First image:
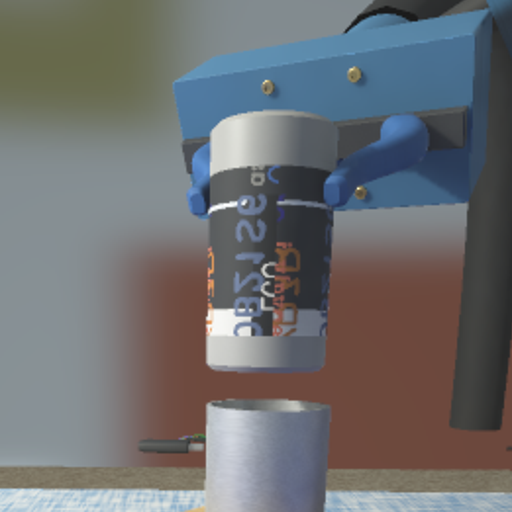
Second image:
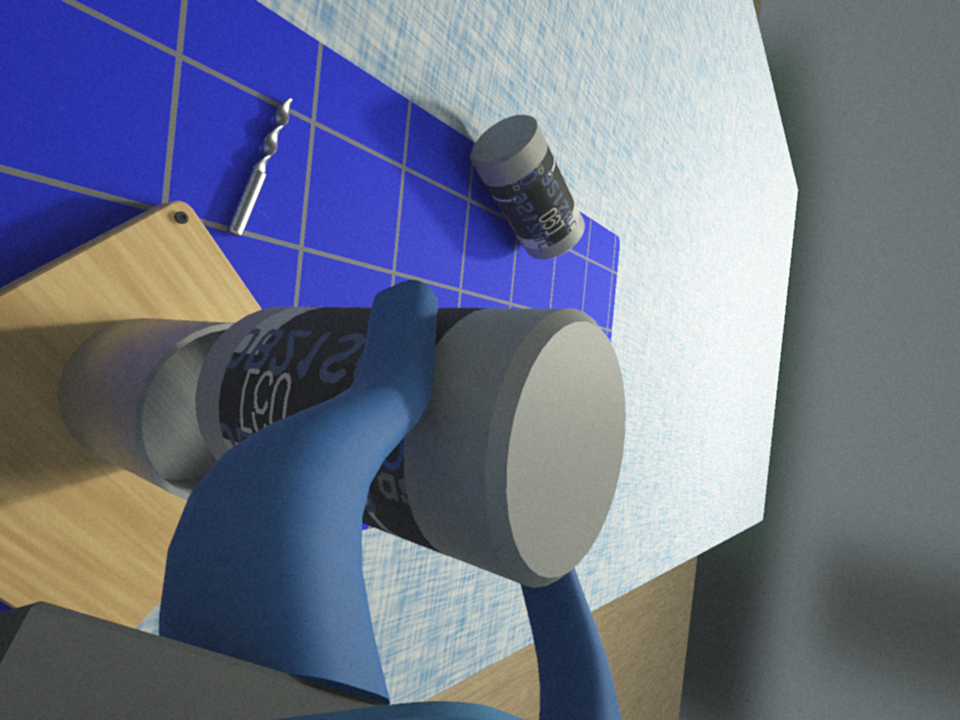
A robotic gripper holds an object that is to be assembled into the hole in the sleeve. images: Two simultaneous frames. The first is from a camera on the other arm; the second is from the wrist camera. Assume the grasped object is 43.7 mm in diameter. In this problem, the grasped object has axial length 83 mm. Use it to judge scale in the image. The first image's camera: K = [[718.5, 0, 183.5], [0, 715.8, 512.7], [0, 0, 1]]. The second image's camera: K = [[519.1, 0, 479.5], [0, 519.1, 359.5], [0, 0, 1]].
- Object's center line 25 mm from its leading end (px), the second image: (344, 404)
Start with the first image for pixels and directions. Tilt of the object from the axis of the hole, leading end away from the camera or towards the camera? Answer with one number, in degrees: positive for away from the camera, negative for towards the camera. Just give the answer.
0
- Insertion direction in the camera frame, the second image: [-0.80, -0.07, 0.60]
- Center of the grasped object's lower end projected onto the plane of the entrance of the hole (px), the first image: (263, 406)
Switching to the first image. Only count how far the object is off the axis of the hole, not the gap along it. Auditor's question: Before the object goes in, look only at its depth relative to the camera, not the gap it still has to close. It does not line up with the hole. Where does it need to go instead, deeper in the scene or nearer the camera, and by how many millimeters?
Deeper in the scene, 8 mm
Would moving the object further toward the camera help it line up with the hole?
No
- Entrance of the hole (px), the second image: (236, 413)
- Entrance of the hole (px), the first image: (268, 404)
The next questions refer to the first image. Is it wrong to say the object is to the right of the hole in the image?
Yes
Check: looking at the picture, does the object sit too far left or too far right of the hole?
Too far left
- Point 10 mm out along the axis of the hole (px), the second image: (257, 418)
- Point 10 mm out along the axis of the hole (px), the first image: (269, 378)
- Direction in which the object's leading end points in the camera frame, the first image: [-0.01, 0.97, 0.25]
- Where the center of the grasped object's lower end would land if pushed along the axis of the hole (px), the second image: (251, 387)
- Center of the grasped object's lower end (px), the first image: (264, 369)
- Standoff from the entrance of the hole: 14 mm
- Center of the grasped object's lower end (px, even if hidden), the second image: (281, 393)
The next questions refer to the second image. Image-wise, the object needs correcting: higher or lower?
Lower
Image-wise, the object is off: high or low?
High
